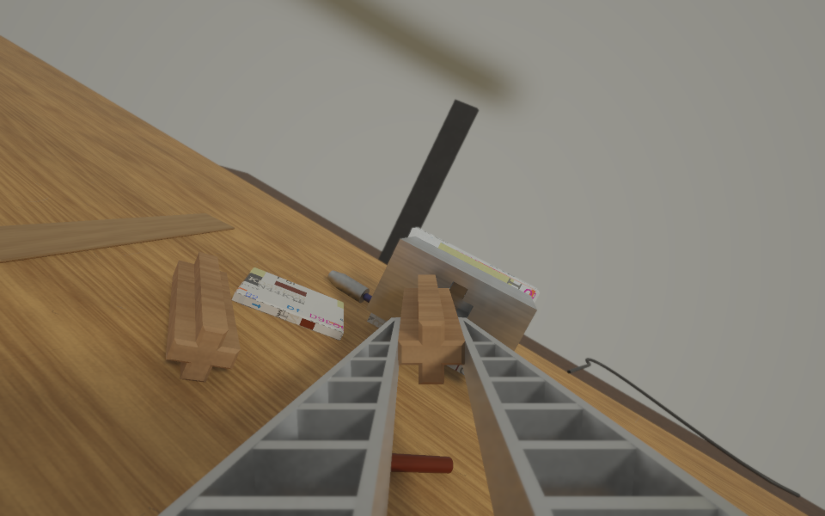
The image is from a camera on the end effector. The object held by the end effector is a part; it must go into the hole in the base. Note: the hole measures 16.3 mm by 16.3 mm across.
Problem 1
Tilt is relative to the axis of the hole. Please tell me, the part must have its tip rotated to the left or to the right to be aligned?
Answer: To the right.

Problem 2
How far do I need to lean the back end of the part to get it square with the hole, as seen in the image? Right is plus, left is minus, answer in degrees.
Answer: -11°

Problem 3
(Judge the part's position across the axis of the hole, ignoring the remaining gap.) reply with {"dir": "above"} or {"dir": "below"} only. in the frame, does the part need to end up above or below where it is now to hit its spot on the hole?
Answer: {"dir": "below"}

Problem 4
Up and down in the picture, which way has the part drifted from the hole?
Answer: Up

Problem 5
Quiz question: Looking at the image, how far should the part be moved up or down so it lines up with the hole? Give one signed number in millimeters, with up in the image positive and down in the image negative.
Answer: -5 mm

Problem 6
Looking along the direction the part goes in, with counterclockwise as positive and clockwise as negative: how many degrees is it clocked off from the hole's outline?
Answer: 26°

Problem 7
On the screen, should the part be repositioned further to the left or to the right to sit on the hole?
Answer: It should be repositioned further to the right.

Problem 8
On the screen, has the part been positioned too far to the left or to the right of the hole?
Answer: It has been positioned too far to the left.

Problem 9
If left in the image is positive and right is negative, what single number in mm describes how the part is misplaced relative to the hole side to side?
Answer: +7 mm

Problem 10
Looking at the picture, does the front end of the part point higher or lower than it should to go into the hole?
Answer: higher

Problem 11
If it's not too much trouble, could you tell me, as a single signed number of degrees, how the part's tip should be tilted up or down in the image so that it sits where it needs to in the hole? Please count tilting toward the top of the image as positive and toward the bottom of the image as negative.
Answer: -5°

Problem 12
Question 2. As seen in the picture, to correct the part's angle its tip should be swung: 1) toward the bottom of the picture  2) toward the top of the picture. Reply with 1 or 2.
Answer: 1
